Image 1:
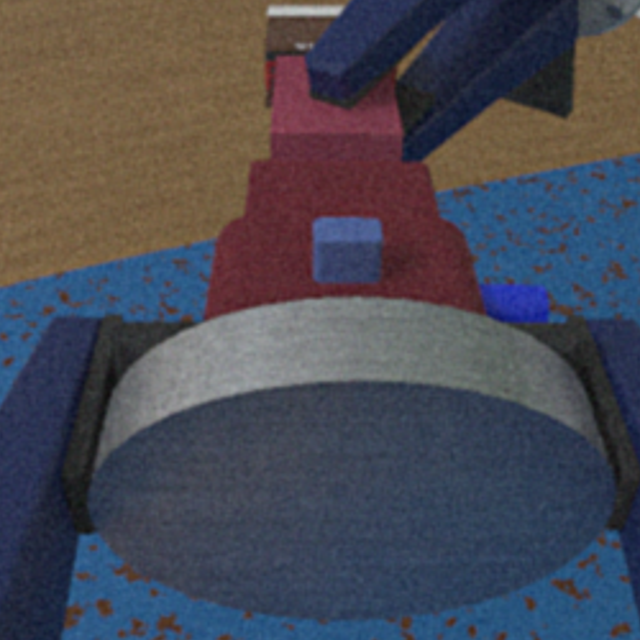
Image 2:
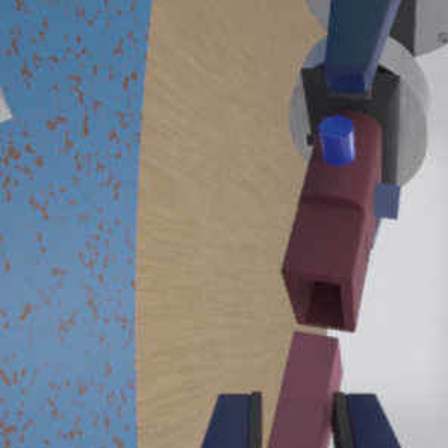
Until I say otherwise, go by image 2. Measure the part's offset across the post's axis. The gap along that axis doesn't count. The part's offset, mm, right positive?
-2.2 mm

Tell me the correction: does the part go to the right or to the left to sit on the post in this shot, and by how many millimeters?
To the right, 2.2 millimeters
